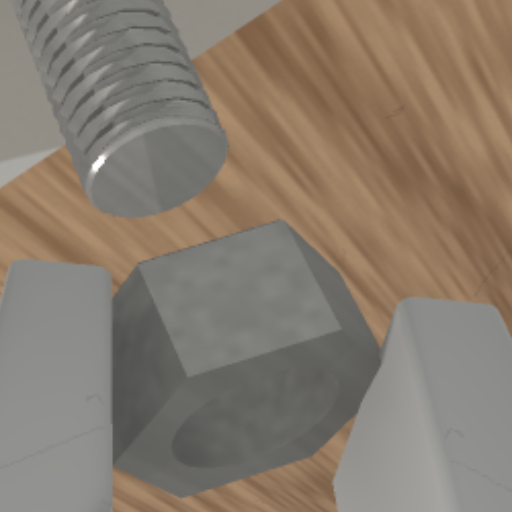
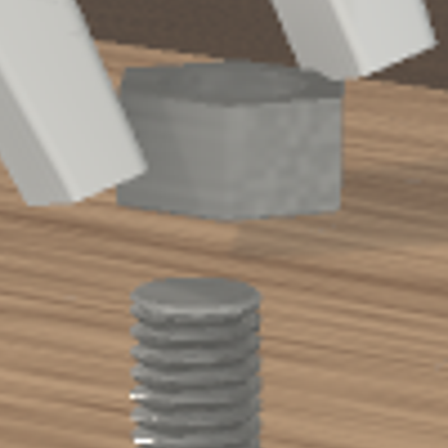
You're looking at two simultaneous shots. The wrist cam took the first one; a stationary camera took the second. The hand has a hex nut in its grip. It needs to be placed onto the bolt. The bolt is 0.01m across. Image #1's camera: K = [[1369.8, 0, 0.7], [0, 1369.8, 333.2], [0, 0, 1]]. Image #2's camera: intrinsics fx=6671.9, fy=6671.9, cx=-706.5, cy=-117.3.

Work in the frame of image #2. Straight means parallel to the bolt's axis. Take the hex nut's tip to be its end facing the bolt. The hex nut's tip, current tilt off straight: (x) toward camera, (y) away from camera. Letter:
x
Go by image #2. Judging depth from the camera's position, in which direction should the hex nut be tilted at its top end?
Toward the camera's position
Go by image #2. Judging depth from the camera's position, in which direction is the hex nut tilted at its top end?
Away from the camera's position
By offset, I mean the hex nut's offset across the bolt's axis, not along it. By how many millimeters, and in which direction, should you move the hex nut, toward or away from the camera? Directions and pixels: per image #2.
3.9 mm away from the camera
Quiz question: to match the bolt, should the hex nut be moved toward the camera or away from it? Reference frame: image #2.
Away from it
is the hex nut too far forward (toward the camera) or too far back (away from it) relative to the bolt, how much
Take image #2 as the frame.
too far forward, 3.9 mm
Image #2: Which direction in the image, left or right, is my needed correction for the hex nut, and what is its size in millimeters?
Left, 2.5 mm
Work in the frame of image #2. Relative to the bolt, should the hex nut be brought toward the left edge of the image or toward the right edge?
It should be brought toward the left edge.
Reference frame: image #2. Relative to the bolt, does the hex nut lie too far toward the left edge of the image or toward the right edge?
It lies too far toward the right edge.
